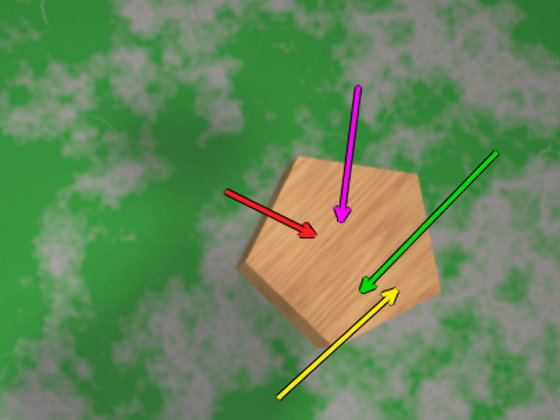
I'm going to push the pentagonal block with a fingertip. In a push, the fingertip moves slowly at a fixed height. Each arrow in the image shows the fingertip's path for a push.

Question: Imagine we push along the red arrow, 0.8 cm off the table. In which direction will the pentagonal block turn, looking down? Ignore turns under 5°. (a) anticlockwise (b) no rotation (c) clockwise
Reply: b

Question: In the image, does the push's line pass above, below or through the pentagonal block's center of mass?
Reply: Through it

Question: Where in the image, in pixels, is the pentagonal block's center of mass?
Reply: (337, 250)

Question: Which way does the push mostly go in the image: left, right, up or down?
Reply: right

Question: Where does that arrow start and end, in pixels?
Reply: From (227, 192) to (313, 234)
